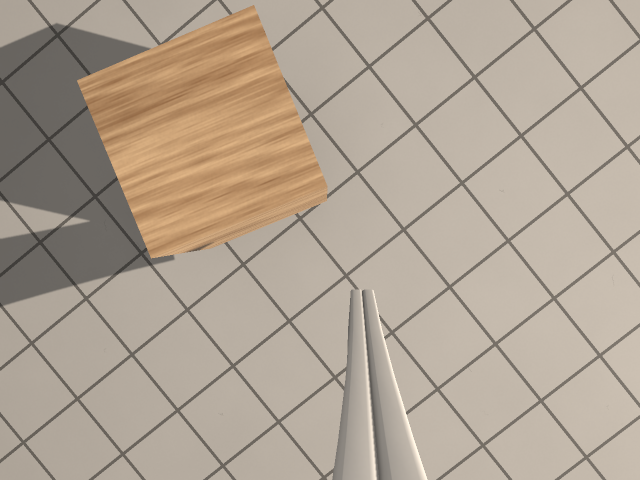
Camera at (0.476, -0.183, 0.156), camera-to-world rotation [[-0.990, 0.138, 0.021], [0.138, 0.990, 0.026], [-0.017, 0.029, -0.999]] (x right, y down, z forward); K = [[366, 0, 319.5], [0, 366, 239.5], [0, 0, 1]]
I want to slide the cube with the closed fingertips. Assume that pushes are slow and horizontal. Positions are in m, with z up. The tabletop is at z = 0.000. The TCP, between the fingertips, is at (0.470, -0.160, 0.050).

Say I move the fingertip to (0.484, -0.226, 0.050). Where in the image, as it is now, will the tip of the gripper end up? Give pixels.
(278, 87)

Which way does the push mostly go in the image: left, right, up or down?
up

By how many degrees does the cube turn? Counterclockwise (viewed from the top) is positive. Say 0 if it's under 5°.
41
